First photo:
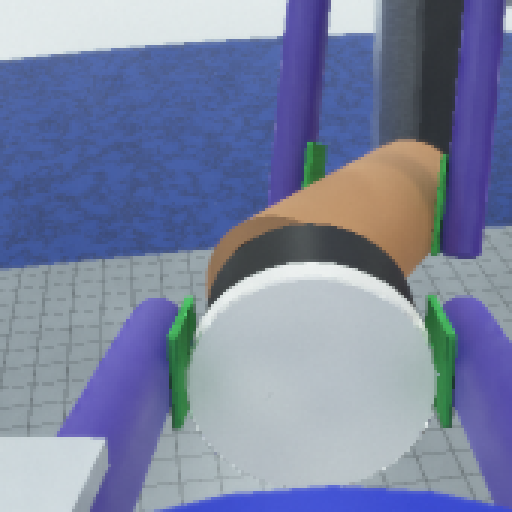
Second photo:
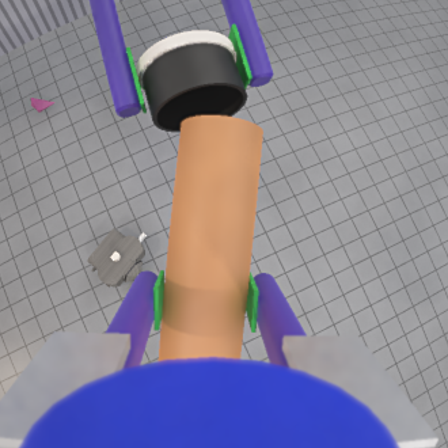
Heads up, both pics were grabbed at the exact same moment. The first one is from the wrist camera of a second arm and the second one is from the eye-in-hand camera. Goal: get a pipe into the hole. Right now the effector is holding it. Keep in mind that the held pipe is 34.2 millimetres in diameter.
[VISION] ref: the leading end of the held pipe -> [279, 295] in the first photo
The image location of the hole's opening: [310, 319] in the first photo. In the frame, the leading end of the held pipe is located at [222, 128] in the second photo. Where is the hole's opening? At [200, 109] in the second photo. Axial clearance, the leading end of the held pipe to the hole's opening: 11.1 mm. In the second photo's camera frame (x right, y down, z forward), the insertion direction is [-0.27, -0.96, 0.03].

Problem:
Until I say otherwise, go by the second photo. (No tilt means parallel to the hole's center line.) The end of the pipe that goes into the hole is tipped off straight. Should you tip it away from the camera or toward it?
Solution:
away
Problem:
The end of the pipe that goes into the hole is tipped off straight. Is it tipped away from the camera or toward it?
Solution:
toward
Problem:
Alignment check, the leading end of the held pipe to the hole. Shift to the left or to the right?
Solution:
Left
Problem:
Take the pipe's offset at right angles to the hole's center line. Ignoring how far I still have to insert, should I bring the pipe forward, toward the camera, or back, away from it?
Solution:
I should bring it forward.
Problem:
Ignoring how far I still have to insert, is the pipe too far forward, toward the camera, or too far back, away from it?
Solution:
It's too far back.
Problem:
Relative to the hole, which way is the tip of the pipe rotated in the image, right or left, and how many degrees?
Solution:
Right, 22 degrees
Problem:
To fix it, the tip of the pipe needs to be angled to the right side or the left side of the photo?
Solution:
It needs to be angled to the left side.
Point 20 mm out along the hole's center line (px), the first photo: [309, 275]
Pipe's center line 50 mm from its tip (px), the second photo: [210, 247]
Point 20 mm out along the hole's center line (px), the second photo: [213, 150]
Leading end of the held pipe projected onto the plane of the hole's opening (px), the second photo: [214, 106]
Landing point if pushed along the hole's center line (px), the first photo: [278, 321]
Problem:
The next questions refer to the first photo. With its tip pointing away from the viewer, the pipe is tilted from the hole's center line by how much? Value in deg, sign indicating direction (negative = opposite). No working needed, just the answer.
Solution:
-8
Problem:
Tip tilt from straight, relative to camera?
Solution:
8° toward the camera.
